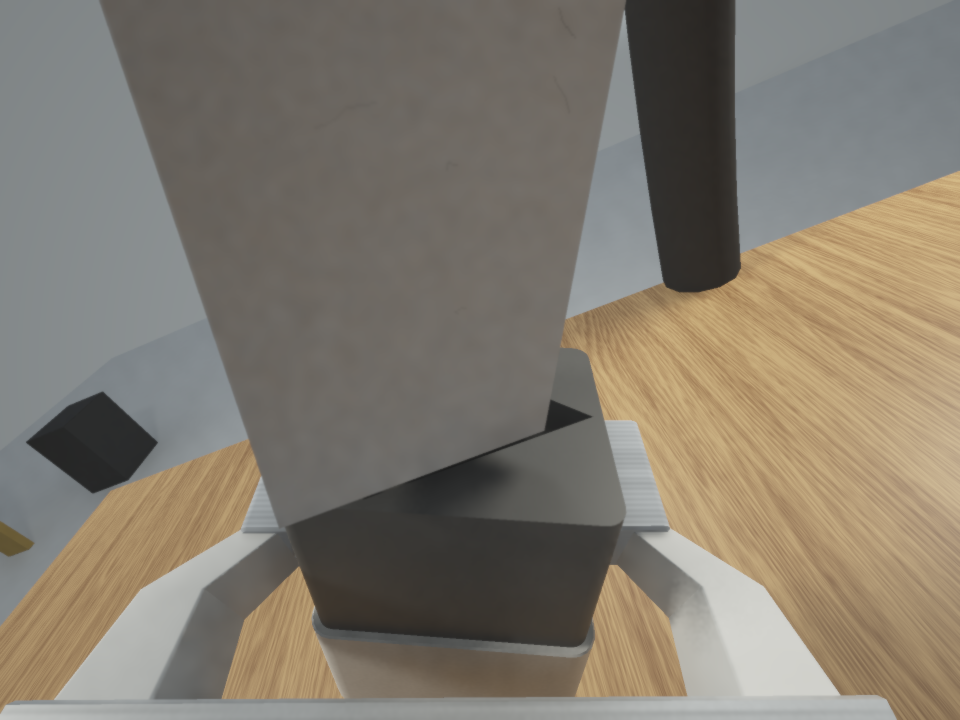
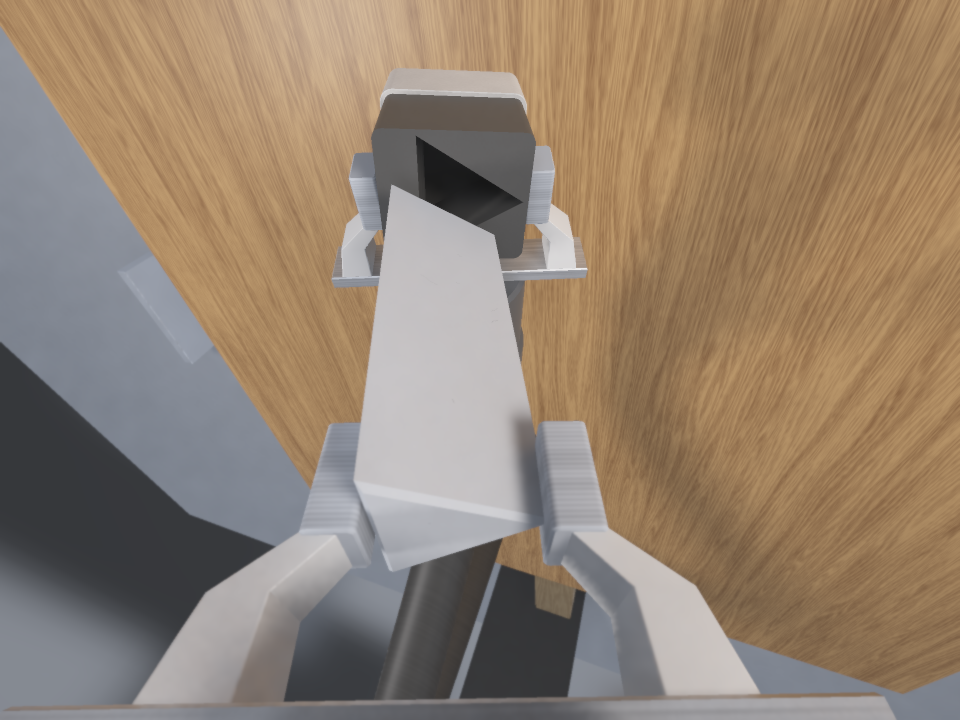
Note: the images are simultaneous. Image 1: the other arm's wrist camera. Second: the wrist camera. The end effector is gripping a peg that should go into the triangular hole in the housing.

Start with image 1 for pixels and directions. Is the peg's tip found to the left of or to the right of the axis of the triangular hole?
Left
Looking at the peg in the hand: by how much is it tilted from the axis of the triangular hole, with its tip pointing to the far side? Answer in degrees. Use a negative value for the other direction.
1
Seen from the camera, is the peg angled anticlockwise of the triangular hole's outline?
Yes
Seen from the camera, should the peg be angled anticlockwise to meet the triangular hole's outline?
No
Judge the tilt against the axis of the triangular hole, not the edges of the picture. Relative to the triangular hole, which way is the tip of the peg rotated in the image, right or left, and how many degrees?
Left, 2 degrees
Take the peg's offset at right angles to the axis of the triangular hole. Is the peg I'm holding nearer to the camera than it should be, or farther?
It's nearer than it should be.
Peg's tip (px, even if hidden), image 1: (401, 428)
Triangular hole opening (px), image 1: (460, 409)
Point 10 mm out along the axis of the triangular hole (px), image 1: (459, 363)
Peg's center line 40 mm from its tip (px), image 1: (382, 140)
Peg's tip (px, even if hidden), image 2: (431, 235)
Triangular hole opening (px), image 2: (454, 200)
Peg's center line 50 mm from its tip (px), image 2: (432, 332)
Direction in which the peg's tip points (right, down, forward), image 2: [-0.08, -0.71, 0.70]
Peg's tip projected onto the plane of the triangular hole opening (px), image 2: (431, 228)
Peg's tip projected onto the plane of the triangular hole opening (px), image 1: (403, 450)
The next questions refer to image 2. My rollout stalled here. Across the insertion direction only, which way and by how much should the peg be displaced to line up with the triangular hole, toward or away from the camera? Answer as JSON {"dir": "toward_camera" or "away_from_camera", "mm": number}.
{"dir": "toward_camera", "mm": 10.8}
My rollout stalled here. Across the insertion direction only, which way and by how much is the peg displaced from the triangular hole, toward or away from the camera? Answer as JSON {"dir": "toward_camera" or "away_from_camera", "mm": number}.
{"dir": "away_from_camera", "mm": 10.8}
